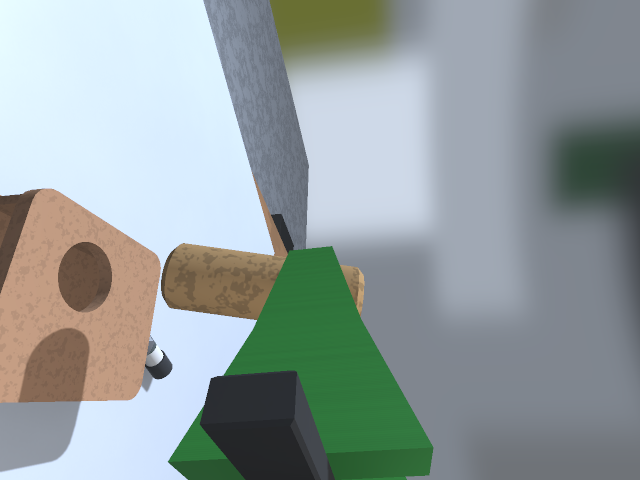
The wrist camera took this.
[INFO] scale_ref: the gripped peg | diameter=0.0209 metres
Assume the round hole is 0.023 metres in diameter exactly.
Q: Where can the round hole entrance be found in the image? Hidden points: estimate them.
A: [87, 276]

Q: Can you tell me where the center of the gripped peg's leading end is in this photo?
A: [172, 274]

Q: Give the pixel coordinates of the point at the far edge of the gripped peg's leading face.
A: [182, 273]

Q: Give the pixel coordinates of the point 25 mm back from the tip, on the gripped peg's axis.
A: [250, 285]

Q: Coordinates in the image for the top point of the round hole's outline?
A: [86, 241]

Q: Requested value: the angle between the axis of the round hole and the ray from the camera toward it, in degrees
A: 50

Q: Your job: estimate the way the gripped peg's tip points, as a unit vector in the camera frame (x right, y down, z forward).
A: [-0.99, -0.14, -0.01]

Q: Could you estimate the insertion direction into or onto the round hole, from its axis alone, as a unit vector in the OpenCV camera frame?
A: [-0.99, 0.07, 0.13]

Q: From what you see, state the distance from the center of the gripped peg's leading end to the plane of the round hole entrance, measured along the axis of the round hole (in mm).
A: 29

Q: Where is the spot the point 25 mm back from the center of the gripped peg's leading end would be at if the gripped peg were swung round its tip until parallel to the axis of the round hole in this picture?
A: [248, 270]

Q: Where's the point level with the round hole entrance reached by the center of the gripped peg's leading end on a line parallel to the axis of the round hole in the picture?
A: [89, 279]

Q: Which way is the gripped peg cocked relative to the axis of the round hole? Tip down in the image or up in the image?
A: Up

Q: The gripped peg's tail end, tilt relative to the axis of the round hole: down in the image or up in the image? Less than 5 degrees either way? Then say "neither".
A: Down

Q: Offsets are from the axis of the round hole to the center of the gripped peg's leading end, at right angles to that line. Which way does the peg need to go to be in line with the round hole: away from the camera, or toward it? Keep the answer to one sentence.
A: It needs to go toward the camera.

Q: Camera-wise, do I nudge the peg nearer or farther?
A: nearer

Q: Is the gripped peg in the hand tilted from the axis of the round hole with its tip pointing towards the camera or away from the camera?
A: Towards

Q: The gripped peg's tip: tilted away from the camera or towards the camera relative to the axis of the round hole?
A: Towards
